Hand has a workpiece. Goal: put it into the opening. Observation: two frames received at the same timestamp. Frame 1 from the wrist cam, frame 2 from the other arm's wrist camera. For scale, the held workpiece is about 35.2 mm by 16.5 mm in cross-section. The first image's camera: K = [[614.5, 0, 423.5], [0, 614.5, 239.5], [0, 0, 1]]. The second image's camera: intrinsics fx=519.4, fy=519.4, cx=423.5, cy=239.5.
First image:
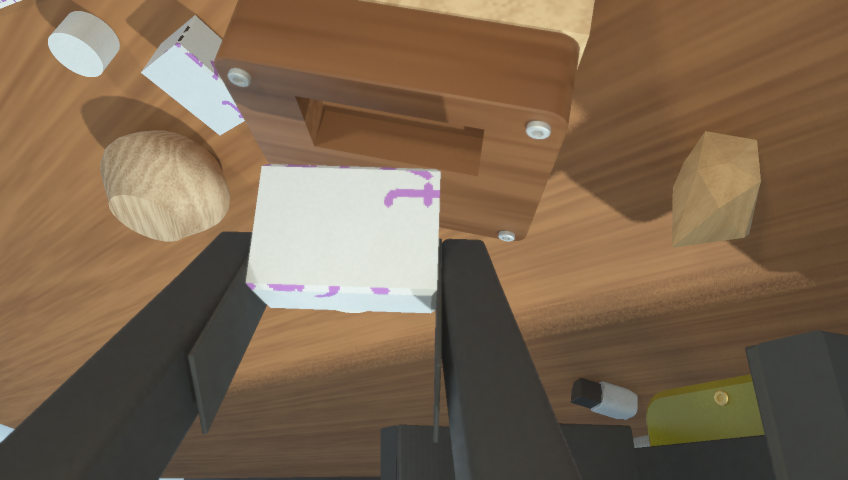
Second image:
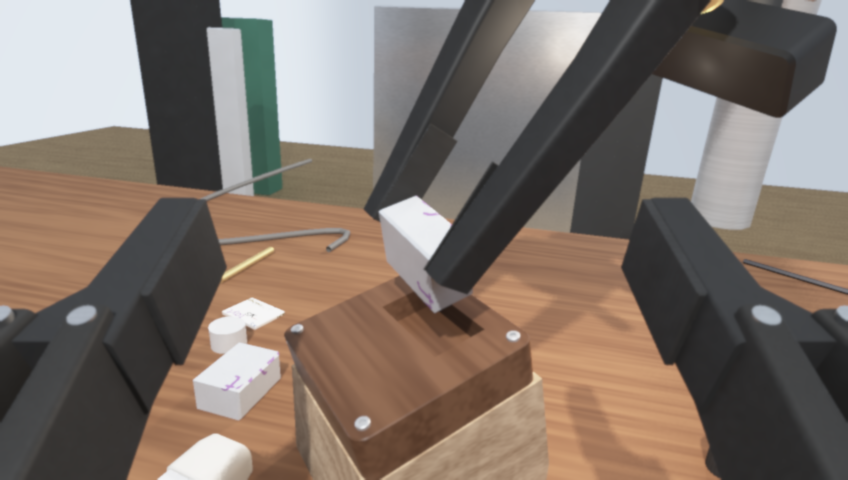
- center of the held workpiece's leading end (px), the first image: (355, 182)
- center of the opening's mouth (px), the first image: (391, 138)
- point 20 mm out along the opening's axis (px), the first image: (370, 220)
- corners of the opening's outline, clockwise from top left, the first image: (294, 95), (484, 129), (477, 176), (314, 146)
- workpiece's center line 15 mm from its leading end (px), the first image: (350, 249)
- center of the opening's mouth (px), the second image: (430, 317)
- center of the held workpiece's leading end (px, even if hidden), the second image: (428, 278)
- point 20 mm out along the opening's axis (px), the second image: (421, 273)
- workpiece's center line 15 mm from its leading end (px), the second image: (424, 247)
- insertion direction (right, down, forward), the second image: [0.17, 0.87, 0.47]
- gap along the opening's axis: 13.9 mm
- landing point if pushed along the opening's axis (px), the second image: (433, 308)
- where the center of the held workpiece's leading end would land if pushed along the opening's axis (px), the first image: (371, 125)
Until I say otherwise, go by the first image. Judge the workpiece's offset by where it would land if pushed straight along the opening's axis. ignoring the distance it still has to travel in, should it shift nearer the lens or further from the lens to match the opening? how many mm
further from the lens, 3.3 mm
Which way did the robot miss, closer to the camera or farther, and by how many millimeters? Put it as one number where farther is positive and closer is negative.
-3.3 mm
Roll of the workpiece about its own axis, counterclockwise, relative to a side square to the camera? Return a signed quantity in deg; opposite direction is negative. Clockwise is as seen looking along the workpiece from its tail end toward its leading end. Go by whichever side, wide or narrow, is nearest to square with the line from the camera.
+8
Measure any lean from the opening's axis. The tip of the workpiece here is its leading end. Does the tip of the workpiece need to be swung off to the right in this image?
Yes.
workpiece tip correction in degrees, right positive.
10
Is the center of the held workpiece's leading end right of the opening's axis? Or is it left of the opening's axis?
left
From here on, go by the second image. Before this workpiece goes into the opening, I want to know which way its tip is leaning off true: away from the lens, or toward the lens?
Away from the lens
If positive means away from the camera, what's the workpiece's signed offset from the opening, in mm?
+5.7 mm
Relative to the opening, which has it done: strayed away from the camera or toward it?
away
